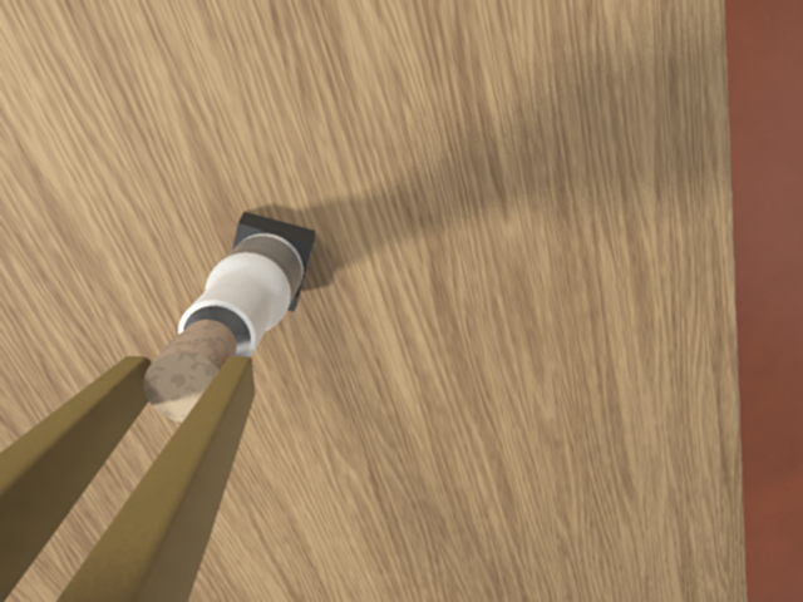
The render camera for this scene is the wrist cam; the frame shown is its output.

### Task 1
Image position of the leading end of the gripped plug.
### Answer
x=209, y=343
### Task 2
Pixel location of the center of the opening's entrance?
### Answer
x=217, y=337
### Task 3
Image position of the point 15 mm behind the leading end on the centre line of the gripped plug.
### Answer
x=197, y=367
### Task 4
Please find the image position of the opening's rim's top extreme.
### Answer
x=213, y=305
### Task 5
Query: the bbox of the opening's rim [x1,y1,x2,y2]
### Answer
[182, 305, 251, 367]
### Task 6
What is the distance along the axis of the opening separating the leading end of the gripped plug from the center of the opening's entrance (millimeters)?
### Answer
5
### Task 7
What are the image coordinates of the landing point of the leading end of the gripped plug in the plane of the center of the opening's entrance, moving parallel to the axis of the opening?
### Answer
x=214, y=337
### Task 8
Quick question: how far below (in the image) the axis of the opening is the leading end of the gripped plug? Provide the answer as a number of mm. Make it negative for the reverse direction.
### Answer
0
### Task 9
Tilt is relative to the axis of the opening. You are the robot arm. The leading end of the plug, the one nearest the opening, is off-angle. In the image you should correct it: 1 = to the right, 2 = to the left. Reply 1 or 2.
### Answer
1
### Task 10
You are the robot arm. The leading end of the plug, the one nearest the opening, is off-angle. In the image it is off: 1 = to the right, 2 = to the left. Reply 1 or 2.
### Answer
2
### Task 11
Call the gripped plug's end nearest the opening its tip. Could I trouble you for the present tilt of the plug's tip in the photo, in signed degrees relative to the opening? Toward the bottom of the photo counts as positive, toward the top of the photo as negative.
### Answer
-3°
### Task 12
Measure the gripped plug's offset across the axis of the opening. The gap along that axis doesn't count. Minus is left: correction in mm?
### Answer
1 mm
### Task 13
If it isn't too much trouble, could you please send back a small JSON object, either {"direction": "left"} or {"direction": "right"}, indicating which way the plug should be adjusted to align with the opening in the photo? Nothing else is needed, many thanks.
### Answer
{"direction": "right"}
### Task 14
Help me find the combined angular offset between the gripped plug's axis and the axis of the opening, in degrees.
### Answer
5
